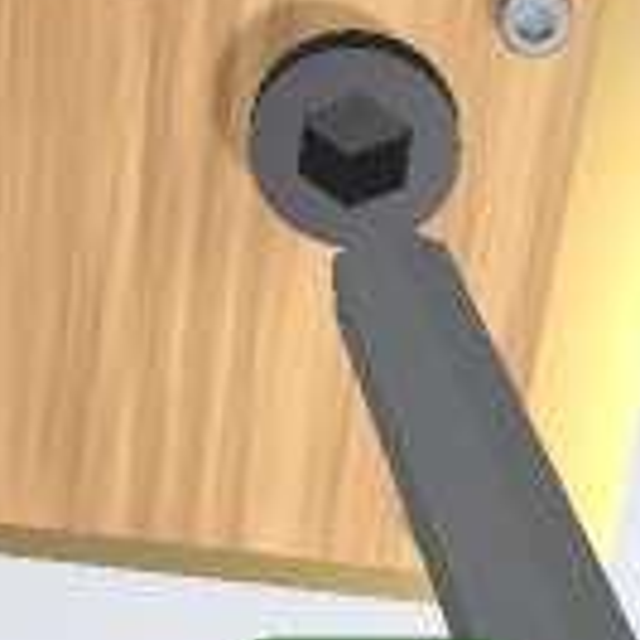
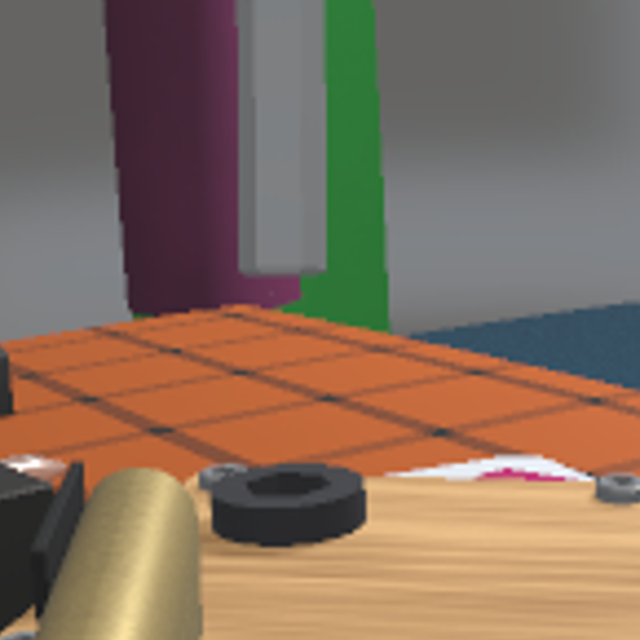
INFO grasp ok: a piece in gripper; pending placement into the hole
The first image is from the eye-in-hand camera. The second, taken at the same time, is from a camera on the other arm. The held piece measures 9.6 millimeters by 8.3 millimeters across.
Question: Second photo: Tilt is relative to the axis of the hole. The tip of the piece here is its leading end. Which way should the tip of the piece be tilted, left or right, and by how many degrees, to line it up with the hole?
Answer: Right, 3 degrees

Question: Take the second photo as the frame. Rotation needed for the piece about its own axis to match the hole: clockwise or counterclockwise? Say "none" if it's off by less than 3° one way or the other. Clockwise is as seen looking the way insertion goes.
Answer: clockwise

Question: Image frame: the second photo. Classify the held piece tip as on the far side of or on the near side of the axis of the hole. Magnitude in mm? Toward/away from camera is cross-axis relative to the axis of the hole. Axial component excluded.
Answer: 2.6 mm to the far side

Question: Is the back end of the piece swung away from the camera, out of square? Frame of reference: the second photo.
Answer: Yes

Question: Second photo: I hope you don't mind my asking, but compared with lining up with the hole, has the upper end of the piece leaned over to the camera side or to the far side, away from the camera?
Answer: Far side
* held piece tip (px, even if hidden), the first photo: [388, 277]
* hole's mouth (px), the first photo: [354, 151]
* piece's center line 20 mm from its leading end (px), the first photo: [446, 414]
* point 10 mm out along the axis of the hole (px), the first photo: [352, 199]
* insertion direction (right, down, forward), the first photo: [-0.08, -0.50, 0.86]
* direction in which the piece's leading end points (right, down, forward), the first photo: [-0.26, -0.51, 0.82]
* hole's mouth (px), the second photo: [287, 484]
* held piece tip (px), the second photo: [283, 274]
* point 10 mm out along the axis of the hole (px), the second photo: [281, 395]
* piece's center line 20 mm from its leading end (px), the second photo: [281, 93]
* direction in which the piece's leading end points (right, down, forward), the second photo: [0.01, 0.99, 0.15]
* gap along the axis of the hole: 22.8 mm
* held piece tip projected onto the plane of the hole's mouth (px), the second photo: [295, 477]
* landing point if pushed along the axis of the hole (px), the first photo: [389, 158]

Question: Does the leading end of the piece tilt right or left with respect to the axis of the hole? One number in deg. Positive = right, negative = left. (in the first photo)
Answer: -11

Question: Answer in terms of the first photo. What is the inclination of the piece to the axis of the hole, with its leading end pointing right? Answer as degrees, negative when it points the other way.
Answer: -11

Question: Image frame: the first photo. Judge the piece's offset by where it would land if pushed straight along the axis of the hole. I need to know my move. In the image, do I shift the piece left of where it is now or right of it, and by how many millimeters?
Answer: Left of it, 2.8 mm

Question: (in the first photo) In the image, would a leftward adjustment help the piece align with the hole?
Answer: Yes
